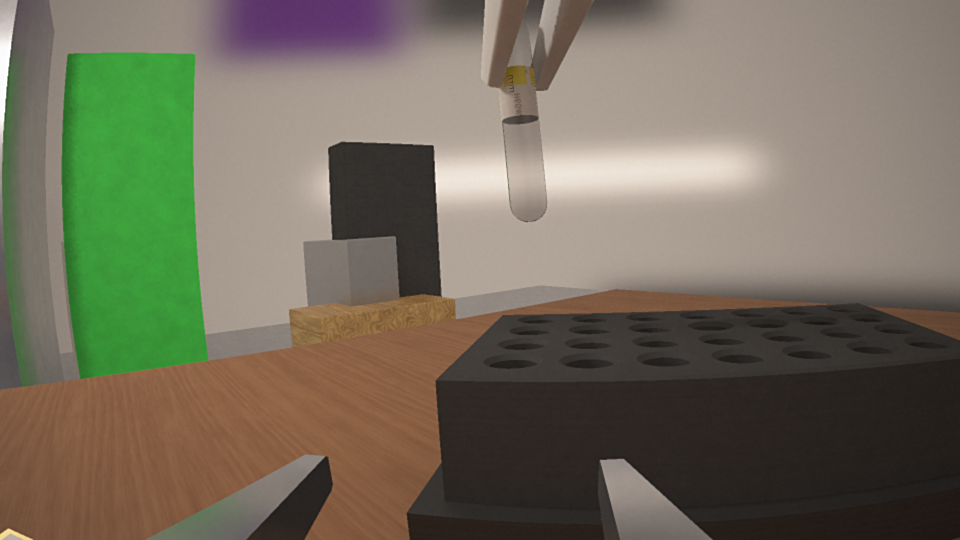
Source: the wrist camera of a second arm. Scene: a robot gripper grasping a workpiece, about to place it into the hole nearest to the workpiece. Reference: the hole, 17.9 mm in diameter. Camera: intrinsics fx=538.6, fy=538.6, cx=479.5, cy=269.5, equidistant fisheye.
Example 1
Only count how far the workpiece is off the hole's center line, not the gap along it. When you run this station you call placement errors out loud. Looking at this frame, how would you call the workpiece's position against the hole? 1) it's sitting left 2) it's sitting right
2
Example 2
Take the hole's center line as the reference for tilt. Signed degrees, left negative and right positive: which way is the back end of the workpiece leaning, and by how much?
-2.4°
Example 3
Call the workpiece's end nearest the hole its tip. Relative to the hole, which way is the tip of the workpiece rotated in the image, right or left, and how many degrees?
Right, 2.4 degrees
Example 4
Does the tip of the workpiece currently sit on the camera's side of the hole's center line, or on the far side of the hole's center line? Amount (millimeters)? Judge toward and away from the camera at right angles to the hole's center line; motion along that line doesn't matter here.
Hard to tell from this view: somewhere between 7 mm to the camera's side and 3 mm to the far side. I'd look again from closer, or from another side.
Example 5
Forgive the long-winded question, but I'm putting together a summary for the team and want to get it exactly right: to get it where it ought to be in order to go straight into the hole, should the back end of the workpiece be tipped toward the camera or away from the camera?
Toward
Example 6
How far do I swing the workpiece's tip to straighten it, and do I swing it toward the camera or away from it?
3.2°, away from the camera
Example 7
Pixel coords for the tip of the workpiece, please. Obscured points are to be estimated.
(530, 221)
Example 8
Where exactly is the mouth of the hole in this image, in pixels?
(532, 330)
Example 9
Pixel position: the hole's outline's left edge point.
(512, 330)
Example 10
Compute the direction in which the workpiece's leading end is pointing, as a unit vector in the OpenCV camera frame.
[0.09, 1.00, 0.02]
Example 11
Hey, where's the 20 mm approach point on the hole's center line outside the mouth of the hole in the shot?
(530, 287)
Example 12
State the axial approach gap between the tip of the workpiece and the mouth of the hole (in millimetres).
50
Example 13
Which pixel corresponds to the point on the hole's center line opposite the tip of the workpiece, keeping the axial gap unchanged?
(527, 222)
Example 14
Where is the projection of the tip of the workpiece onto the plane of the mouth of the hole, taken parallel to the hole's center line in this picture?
(534, 331)
